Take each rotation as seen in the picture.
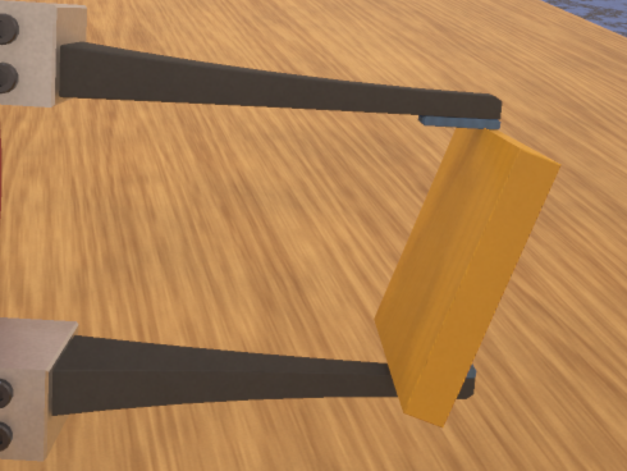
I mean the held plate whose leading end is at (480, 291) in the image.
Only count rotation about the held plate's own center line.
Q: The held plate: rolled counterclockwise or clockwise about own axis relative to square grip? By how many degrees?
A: 18° clockwise
